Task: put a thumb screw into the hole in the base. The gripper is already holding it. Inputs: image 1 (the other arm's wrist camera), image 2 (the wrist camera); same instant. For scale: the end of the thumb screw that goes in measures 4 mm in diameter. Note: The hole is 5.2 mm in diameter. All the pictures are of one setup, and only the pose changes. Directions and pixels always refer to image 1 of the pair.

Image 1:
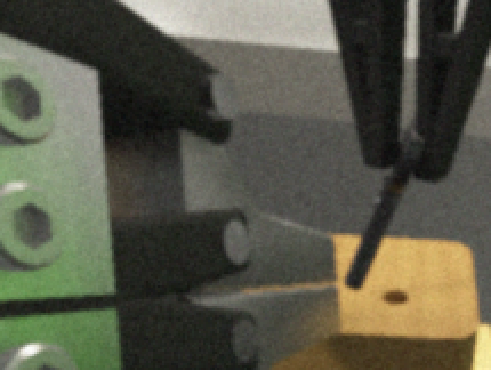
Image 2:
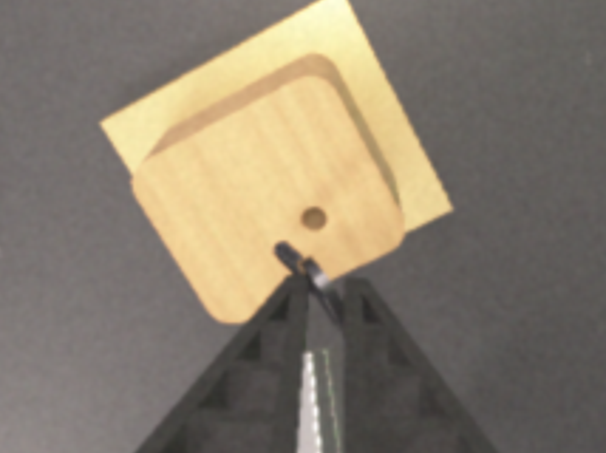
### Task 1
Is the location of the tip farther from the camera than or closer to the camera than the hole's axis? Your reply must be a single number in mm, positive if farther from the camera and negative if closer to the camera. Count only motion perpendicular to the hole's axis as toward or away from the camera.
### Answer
-0.9
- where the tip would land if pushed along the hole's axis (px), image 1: (352, 299)

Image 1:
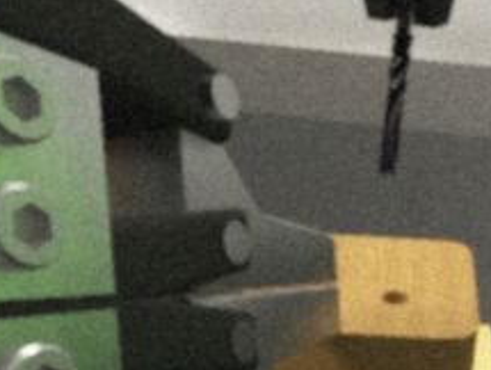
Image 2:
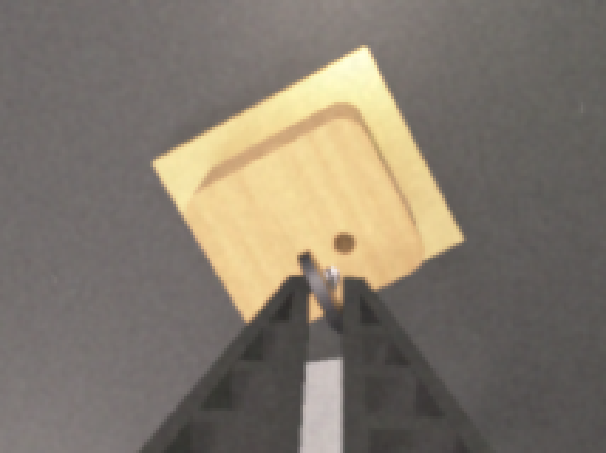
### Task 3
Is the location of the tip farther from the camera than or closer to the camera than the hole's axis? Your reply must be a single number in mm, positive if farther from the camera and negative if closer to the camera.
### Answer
2.2
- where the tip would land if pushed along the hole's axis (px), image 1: (383, 291)

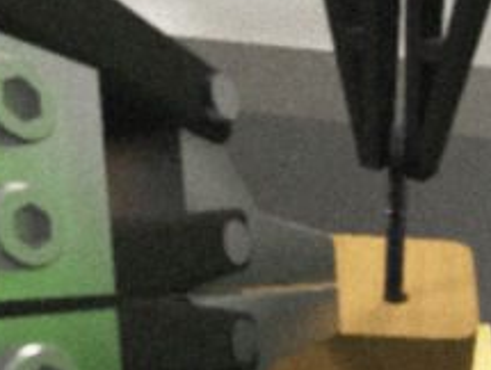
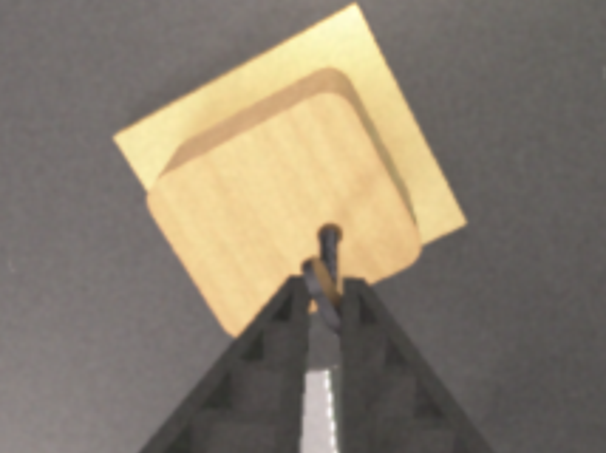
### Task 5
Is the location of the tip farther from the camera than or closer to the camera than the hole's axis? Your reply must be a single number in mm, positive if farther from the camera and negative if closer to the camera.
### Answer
-0.2
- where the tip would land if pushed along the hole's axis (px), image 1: (393, 297)

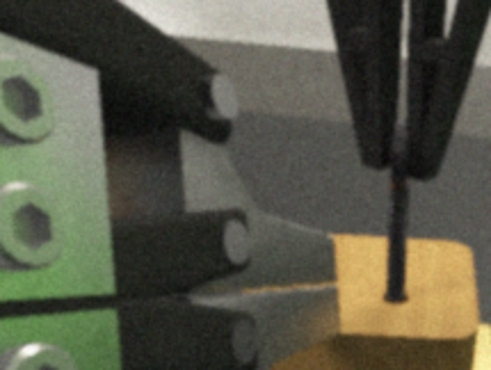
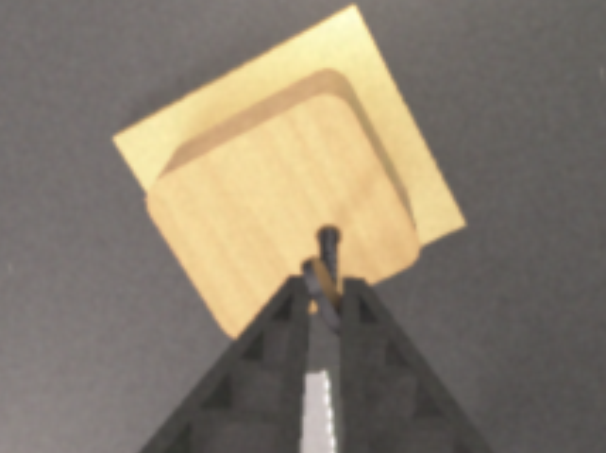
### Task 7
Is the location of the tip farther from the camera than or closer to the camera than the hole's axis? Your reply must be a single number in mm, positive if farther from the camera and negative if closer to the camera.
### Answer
0.0
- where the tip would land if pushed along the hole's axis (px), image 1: (395, 297)
